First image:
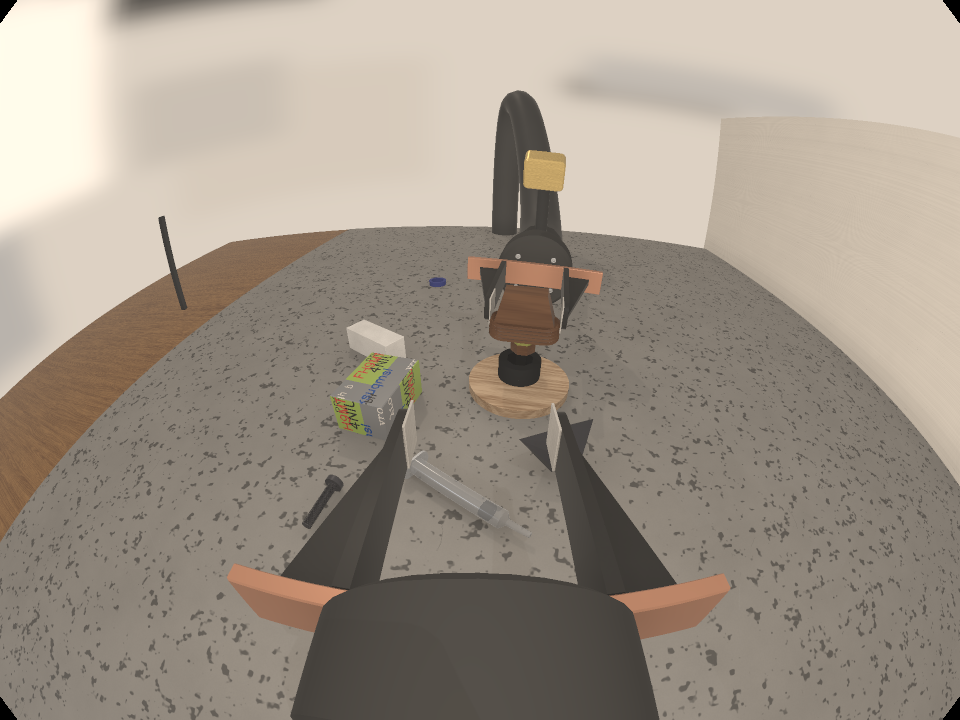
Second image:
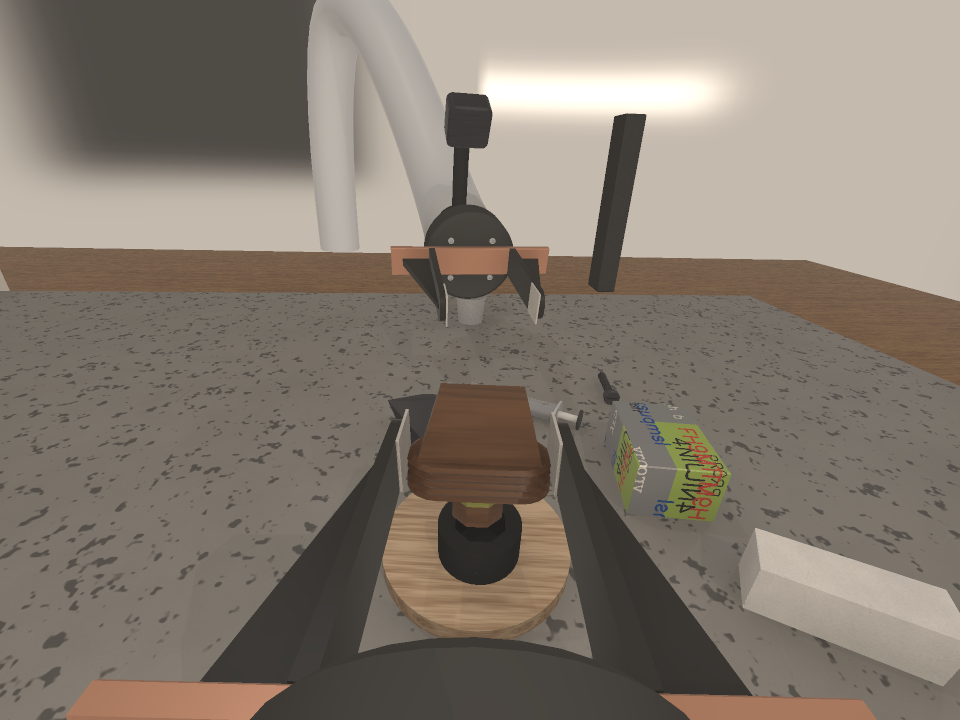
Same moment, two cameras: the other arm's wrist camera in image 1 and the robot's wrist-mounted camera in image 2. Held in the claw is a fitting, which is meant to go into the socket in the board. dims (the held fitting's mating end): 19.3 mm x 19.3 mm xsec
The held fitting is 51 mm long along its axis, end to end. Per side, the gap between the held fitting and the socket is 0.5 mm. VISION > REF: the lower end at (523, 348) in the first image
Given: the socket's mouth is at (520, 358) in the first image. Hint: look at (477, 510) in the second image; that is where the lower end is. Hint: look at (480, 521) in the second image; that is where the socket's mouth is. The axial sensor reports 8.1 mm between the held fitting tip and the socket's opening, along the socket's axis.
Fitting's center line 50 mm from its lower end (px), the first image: (526, 292)
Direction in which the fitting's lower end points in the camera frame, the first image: [0.01, 0.78, 0.62]
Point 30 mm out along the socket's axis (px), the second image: (483, 463)
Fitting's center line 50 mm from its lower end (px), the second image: (482, 395)
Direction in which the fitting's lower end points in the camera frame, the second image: [-0.04, 0.94, 0.33]
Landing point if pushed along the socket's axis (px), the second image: (476, 525)
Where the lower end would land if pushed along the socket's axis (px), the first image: (522, 357)
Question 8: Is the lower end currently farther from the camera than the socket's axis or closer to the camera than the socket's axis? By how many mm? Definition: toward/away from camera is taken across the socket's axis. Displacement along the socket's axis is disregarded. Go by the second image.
Closer, 2.5 mm
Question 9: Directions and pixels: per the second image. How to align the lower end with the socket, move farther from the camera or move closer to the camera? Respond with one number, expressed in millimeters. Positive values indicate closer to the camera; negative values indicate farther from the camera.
-2.5
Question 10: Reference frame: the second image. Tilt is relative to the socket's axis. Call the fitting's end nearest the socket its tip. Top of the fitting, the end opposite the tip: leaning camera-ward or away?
Away
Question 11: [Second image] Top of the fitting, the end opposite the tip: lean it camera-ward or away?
Camera-ward
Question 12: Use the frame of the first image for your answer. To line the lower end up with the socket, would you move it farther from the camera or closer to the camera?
Closer
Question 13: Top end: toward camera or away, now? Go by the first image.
toward
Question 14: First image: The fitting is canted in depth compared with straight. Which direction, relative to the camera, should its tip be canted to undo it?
Toward the camera
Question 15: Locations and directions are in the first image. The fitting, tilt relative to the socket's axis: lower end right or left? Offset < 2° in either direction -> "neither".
neither
